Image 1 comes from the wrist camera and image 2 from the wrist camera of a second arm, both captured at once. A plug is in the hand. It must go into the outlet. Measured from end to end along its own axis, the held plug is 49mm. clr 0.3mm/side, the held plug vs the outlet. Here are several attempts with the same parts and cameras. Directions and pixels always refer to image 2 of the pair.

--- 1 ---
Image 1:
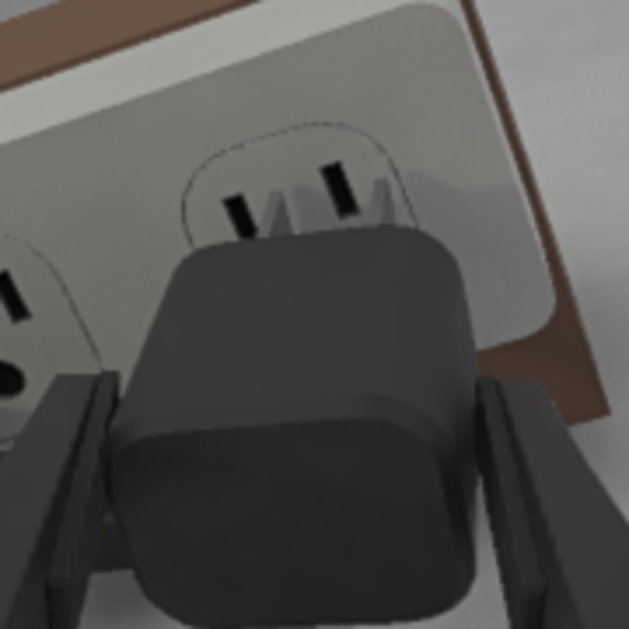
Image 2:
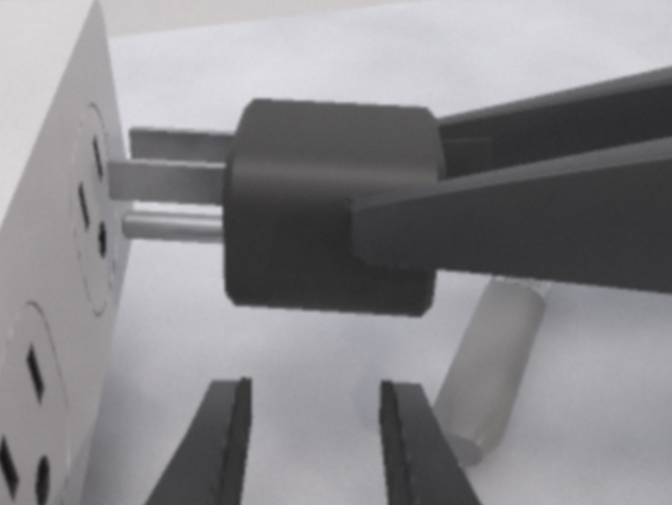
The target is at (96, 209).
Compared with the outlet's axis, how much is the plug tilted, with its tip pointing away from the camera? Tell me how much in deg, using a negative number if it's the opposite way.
4
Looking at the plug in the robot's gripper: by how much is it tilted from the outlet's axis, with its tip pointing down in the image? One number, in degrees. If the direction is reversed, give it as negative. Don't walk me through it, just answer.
-5
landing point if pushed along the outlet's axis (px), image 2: (101, 191)
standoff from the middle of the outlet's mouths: 3.2 mm

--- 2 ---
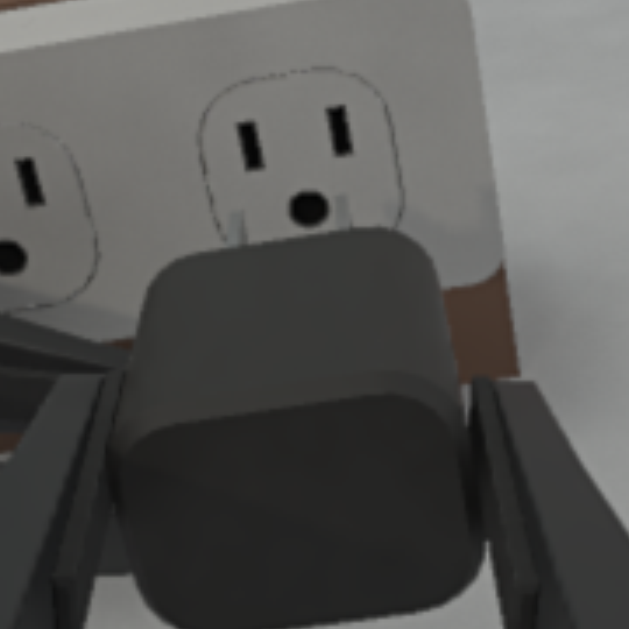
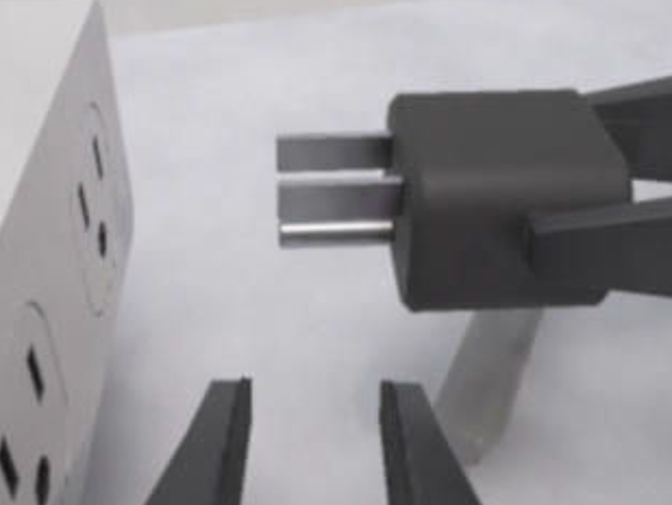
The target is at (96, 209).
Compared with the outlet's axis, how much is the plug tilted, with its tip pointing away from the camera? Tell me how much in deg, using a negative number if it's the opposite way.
0
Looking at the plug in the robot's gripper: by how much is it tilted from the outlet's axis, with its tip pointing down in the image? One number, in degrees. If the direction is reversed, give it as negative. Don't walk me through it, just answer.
0
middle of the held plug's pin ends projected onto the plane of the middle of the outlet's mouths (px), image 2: (96, 209)
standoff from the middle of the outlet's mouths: 27.6 mm

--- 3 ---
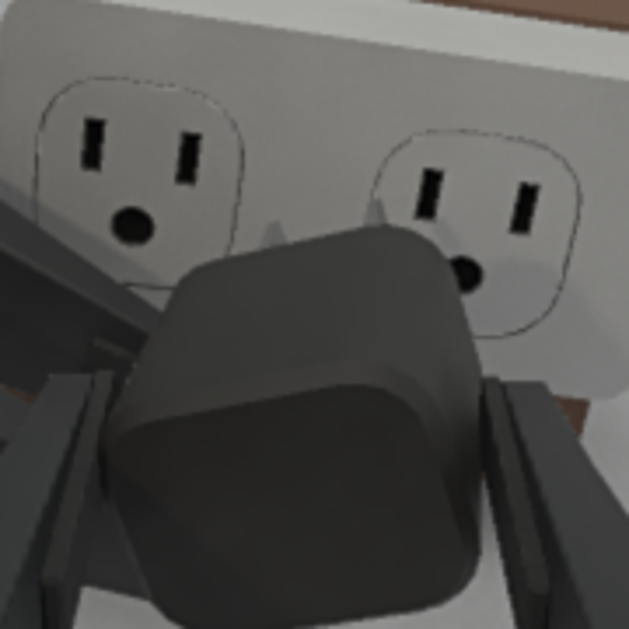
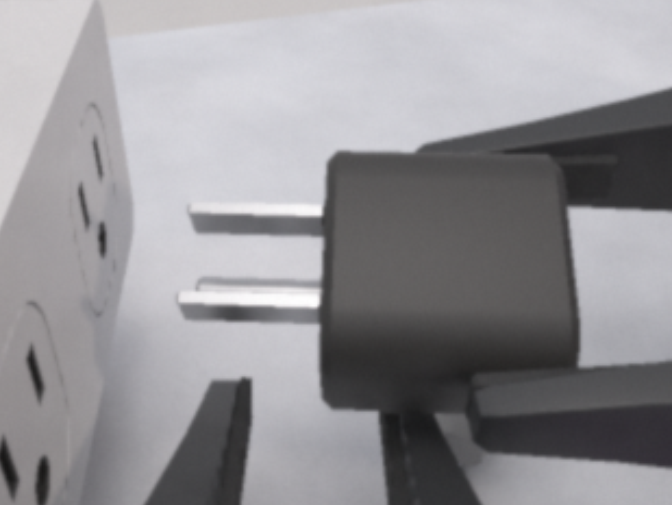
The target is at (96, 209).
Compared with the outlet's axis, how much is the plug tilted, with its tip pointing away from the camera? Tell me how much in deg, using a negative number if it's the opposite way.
5
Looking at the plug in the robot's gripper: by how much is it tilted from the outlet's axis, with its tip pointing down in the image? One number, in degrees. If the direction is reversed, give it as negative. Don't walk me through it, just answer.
-3
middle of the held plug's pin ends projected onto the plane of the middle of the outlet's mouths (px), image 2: (76, 280)
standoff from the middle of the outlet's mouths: 15.6 mm

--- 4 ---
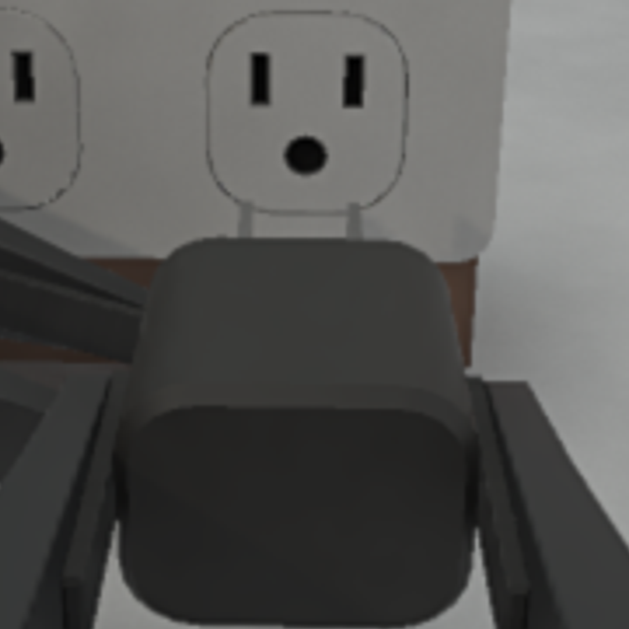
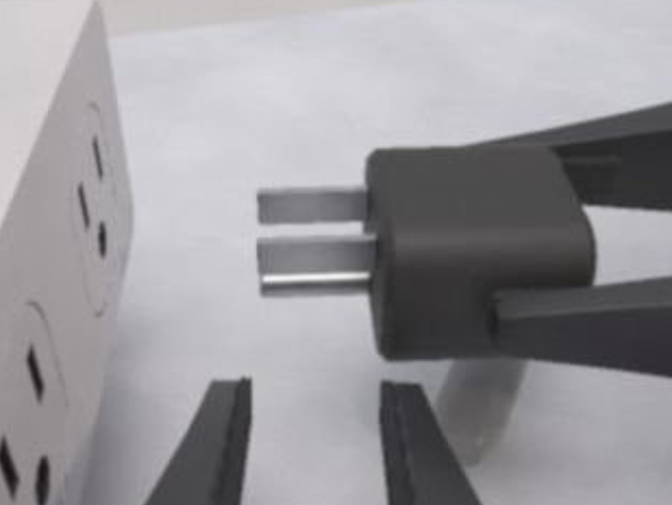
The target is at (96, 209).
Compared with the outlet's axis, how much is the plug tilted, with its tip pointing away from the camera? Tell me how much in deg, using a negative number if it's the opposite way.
0
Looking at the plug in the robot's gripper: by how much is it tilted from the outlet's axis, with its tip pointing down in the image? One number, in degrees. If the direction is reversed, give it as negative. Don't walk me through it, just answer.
0
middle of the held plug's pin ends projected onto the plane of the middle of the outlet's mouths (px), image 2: (105, 261)
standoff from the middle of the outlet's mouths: 24.3 mm
